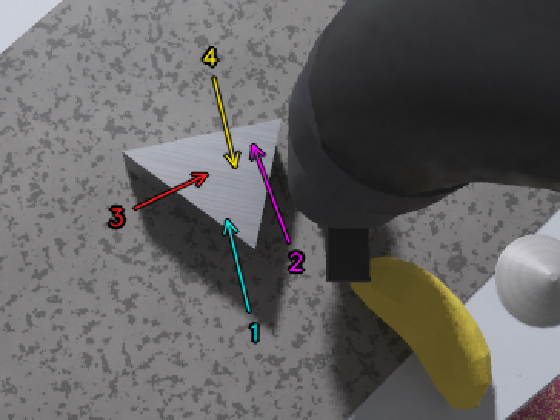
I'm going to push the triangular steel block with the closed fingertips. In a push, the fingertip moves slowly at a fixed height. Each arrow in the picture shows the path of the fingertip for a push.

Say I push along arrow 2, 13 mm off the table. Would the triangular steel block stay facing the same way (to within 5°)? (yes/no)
no
